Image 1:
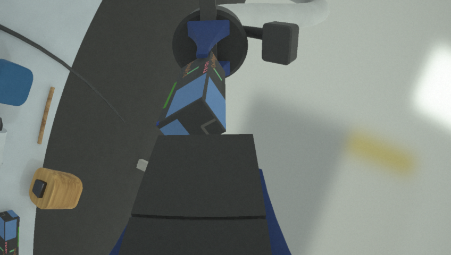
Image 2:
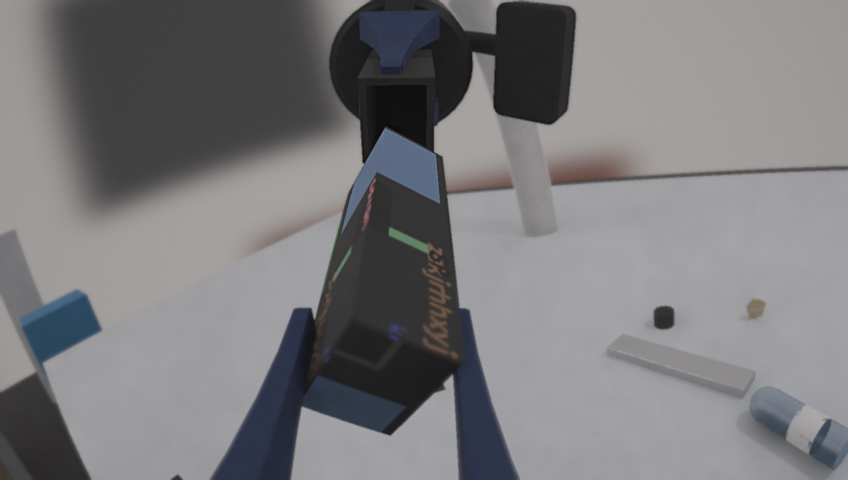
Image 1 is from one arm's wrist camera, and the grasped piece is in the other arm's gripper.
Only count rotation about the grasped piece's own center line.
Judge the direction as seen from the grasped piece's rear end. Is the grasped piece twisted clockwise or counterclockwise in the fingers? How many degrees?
30° clockwise

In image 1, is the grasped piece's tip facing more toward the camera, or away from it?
toward
